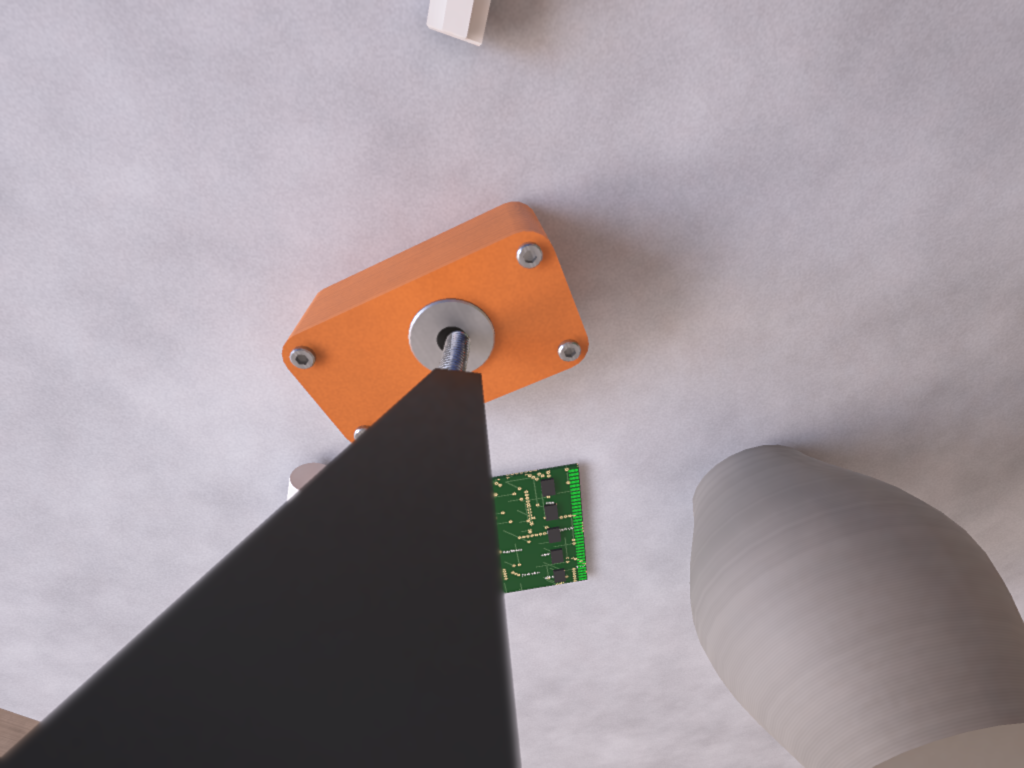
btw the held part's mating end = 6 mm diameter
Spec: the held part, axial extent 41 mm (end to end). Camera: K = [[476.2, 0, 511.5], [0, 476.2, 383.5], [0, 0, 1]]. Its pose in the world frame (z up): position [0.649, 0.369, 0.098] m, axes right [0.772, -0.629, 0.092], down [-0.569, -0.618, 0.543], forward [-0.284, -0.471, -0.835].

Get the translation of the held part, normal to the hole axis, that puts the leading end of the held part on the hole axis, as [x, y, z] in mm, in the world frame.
[-1.0, 1.2, 0.0]

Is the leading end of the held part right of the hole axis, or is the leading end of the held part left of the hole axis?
right

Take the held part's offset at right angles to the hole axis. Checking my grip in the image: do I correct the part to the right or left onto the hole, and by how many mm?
Left, 1.6 mm

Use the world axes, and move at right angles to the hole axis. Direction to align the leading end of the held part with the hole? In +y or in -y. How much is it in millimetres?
+y, 1.2 mm

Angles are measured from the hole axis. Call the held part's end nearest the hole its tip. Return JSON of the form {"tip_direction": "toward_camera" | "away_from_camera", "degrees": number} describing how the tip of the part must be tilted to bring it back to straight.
{"tip_direction": "toward_camera", "degrees": 3.5}

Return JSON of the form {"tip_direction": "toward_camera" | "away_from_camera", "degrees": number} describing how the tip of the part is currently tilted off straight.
{"tip_direction": "away_from_camera", "degrees": 3.5}

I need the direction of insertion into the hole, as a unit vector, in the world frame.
[0.00, 0.00, -1.00]

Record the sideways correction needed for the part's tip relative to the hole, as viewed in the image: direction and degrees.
Left, 5.6°
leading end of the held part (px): (458, 341)
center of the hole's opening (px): (452, 340)
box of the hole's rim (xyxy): [436, 326, 467, 353]
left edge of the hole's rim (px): (436, 339)
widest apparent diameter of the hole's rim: 31 px
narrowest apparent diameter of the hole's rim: 27 px
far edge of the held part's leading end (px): (458, 352)
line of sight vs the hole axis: 27.7 degrees
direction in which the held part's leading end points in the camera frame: [0.00, -0.49, 0.87]

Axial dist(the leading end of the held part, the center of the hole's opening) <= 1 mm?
yes
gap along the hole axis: 0.5 mm
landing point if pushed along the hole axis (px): (458, 340)
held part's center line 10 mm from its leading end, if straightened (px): (458, 362)
